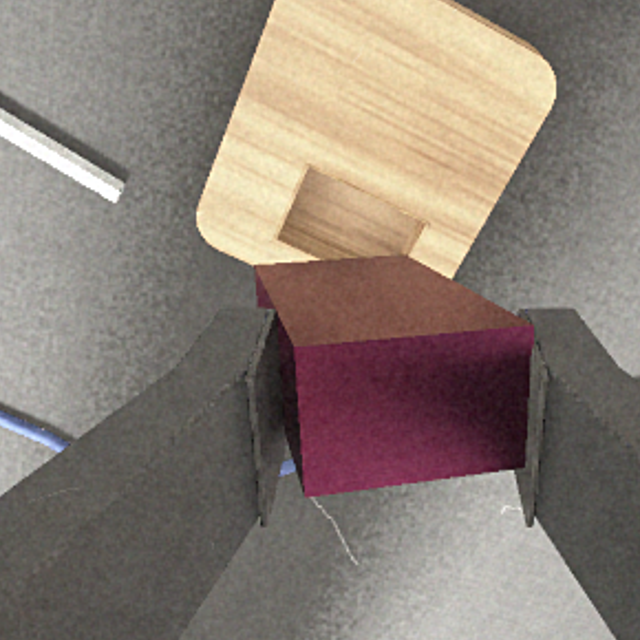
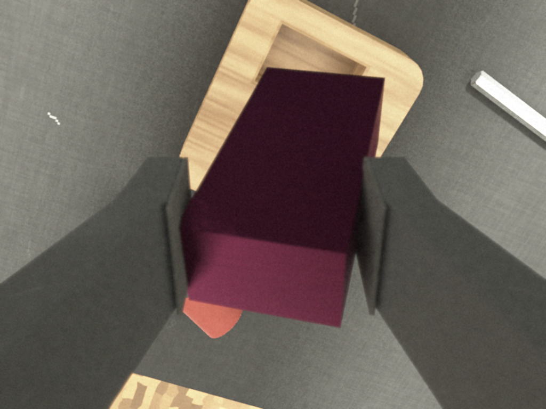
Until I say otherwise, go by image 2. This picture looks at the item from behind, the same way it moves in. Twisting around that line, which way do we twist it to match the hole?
Clockwise.
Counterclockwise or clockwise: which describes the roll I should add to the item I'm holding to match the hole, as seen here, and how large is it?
Clockwise, 26°.
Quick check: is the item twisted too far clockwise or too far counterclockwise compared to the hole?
counterclockwise
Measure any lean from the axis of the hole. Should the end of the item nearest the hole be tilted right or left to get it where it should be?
left
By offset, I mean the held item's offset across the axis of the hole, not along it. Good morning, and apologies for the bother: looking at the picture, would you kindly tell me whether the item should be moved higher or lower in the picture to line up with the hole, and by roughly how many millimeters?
Lower, by 0.9 mm
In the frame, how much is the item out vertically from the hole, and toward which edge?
0.9 mm, toward the top edge
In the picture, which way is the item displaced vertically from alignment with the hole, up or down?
Up
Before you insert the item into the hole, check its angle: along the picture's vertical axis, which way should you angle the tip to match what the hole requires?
Down
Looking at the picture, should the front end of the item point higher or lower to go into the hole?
lower
